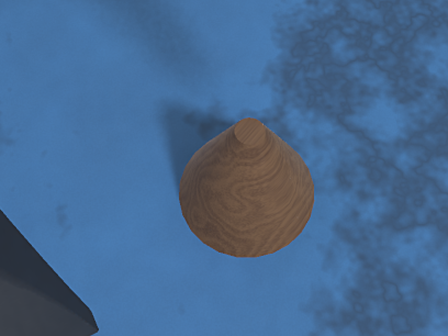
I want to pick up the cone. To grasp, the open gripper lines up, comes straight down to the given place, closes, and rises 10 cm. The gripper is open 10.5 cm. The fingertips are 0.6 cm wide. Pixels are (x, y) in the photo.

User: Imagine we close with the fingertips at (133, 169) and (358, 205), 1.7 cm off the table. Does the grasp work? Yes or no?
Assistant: Yes
